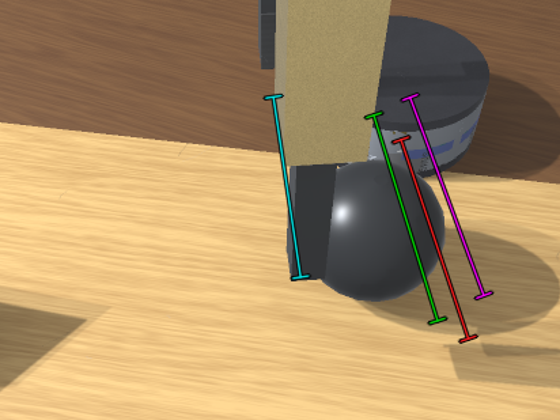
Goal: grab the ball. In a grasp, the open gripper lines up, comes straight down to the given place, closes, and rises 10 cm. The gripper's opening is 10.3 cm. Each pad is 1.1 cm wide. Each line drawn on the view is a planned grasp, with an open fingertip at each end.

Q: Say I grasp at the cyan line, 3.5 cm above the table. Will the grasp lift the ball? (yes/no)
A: no
